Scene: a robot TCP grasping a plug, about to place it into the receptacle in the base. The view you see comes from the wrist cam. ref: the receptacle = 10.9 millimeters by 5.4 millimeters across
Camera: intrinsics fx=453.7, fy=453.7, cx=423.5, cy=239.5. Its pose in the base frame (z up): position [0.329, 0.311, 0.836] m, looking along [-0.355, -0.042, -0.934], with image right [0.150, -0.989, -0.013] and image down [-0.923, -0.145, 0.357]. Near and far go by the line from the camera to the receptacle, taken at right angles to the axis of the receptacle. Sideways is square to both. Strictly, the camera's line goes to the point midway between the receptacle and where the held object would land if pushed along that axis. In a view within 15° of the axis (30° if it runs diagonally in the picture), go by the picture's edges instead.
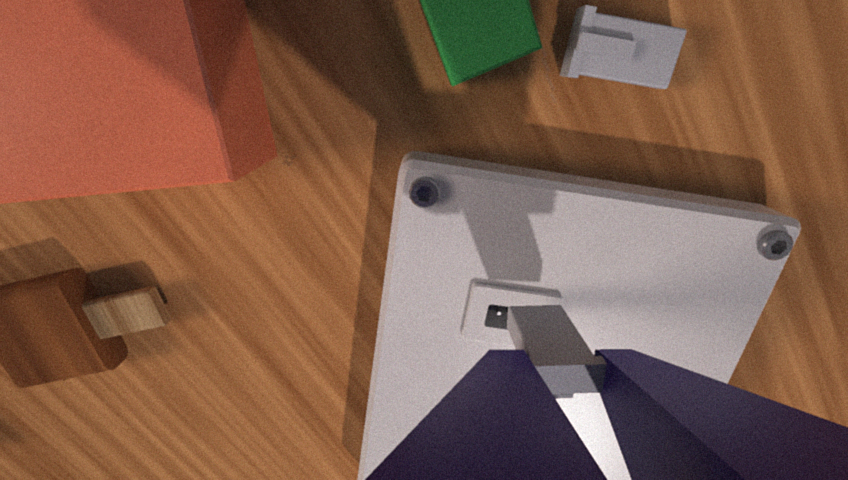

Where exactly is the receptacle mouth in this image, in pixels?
x=511, y=318

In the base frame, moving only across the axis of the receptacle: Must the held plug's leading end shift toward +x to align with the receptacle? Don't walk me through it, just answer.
No

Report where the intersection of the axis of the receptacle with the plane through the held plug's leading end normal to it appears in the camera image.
x=516, y=332

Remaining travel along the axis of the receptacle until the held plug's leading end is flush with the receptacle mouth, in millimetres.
5.3 mm

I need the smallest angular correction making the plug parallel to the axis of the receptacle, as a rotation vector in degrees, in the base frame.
[-3, 0, 0]

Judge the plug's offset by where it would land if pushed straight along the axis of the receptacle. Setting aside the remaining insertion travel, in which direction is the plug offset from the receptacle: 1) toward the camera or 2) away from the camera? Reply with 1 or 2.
1

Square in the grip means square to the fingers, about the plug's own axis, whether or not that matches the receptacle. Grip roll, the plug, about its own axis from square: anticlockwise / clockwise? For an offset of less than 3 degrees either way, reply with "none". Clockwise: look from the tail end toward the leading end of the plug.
none

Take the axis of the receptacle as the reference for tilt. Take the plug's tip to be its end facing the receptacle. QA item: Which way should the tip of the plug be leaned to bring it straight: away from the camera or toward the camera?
The tip should be leaned 1.6° away from the camera.

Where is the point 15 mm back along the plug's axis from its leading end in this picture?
x=558, y=363

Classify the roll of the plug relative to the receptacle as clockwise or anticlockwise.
Anticlockwise

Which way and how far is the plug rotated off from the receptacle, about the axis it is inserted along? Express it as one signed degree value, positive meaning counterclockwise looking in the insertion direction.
+9.1°

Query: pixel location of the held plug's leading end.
x=533, y=315

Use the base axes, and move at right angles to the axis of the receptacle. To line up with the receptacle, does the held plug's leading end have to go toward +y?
Yes

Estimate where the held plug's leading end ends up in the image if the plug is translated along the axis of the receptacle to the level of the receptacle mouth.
x=528, y=302

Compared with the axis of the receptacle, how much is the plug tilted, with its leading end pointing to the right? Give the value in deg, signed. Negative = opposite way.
-2.9

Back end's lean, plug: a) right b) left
a

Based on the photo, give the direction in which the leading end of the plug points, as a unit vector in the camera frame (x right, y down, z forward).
[-0.05, -0.36, 0.93]

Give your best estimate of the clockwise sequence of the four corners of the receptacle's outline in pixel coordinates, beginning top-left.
x=488, y=303, x=540, y=311, x=534, y=333, x=483, y=326

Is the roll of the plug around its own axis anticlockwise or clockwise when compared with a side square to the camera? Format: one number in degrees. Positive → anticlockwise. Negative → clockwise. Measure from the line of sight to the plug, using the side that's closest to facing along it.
-27.9

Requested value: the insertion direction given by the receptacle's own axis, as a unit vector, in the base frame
[0.00, 0.00, -1.00]

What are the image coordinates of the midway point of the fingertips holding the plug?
x=557, y=360
